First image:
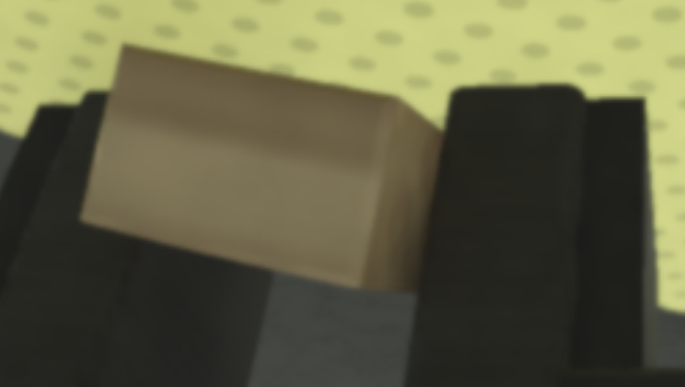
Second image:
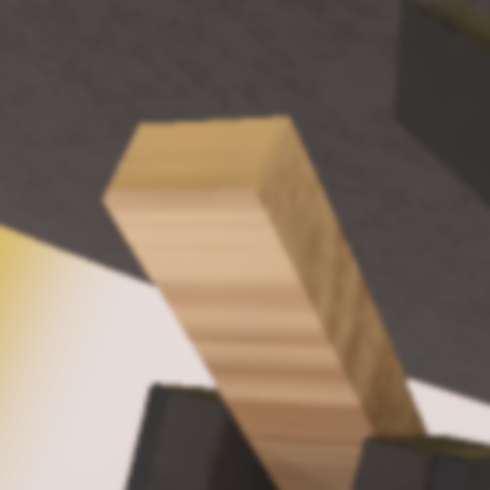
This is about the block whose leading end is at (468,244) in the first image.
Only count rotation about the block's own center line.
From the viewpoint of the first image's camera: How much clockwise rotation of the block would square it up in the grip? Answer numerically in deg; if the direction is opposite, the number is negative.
-11

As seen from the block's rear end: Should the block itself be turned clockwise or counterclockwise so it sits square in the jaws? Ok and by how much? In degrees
counterclockwise, 11°

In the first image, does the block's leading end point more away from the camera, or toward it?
away

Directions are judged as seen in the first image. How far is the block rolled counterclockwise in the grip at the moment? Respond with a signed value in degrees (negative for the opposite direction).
-11

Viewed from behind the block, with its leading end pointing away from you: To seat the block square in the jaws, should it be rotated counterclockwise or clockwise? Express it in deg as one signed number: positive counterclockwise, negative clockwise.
11
